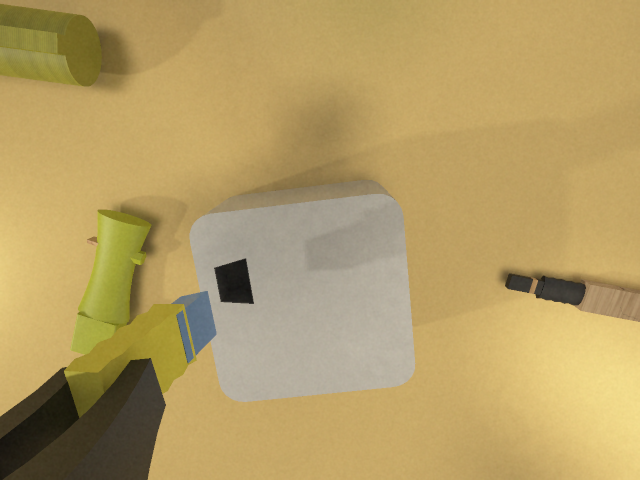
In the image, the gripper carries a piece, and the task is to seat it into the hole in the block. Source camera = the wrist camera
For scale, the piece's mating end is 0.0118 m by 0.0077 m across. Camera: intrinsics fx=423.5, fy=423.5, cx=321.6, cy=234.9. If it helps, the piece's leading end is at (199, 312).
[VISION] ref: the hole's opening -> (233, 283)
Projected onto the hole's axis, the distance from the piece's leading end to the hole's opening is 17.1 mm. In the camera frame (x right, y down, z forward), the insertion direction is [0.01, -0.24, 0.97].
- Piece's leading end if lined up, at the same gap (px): (218, 307)
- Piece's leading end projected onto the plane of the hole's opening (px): (216, 287)

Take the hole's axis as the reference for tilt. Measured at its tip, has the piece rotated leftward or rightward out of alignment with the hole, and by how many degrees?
Rightward, 13.9°

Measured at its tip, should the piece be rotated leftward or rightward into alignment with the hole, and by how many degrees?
Leftward, 13.9°

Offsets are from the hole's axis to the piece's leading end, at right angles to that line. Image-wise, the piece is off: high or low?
Low

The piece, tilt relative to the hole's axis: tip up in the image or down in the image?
Up

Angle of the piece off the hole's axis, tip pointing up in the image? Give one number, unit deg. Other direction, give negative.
2.7
